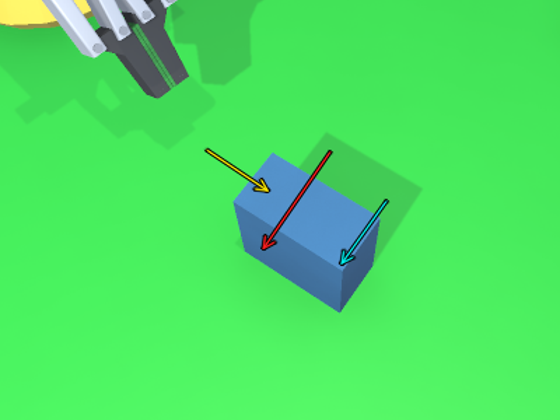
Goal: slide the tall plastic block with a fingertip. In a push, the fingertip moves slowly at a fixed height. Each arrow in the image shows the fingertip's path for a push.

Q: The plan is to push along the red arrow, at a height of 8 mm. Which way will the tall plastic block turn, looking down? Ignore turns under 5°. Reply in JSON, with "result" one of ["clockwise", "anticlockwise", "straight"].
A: {"result": "anticlockwise"}
